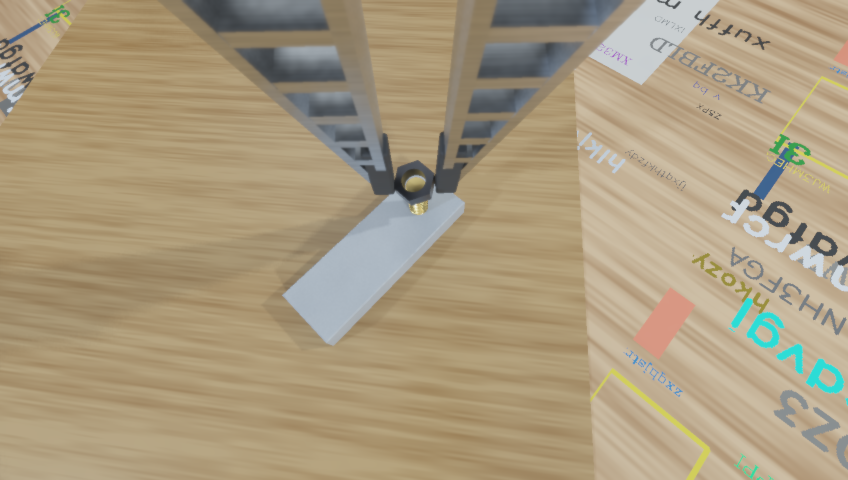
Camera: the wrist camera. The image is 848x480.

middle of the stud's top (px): (415, 185)
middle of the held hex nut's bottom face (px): (416, 186)
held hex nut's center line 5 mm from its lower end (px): (414, 182)
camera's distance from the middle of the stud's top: 13.3 cm
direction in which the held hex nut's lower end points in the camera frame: [0.11, 0.16, 0.98]
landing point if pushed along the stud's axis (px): (416, 191)
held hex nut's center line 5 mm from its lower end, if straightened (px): (415, 178)
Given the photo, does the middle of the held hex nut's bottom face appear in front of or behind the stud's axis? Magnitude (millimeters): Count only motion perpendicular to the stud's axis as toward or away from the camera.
in front, 2.5 mm
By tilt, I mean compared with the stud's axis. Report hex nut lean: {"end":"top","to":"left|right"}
{"end":"top","to":"left"}
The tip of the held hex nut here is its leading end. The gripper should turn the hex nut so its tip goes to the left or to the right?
So the tip goes to the left.
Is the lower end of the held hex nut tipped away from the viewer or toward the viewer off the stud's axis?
away
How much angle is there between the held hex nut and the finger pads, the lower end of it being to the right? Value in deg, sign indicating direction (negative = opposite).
+7
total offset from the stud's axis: 2.5 mm
